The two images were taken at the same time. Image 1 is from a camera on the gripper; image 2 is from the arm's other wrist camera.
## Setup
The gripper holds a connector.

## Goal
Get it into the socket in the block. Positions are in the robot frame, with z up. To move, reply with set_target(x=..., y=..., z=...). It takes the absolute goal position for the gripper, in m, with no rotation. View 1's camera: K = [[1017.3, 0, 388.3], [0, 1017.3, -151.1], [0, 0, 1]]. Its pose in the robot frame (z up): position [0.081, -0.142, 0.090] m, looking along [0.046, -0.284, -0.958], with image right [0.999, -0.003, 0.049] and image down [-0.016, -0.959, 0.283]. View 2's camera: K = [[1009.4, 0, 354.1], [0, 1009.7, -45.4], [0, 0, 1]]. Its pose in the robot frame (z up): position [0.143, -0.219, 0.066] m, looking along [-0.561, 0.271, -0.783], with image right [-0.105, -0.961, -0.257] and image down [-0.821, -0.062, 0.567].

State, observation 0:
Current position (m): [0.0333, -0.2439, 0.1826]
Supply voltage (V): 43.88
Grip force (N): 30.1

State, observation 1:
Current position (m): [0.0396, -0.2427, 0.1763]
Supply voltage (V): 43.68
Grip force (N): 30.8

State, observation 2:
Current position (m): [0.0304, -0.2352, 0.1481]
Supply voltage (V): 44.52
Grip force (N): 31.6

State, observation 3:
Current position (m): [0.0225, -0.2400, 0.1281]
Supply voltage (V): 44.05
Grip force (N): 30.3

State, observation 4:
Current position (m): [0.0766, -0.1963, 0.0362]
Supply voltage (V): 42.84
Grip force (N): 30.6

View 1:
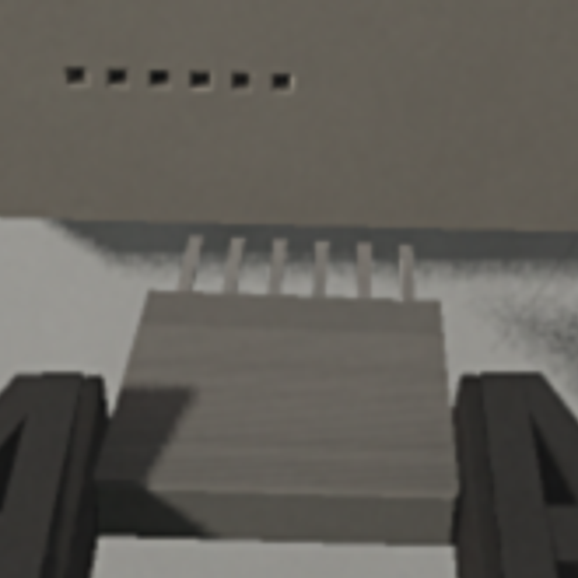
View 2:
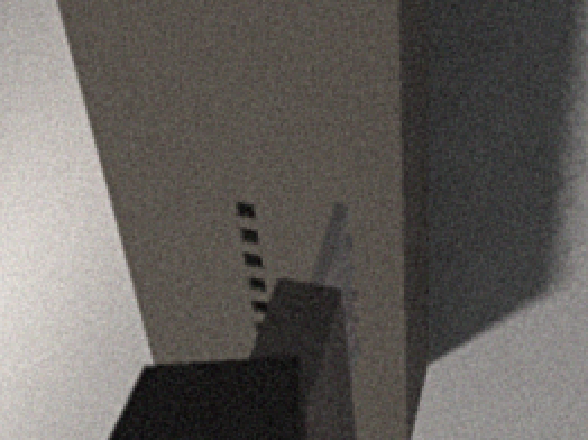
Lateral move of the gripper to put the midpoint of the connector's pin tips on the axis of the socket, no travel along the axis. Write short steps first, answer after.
Now at [0.0766, -0.1963, 0.0362]
Move by [-0.0103, 0.0121, 0.0000]
x: 0.0766 - 0.0103 = 0.0663
y: -0.1963 + 0.0121 = -0.1842
z: 0.0362 + 0.0000 = 0.0362
Answer: set_target(x=0.0663, y=-0.1842, z=0.0362)

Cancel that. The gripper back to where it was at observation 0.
set_target(x=0.0333, y=-0.2439, z=0.1826)
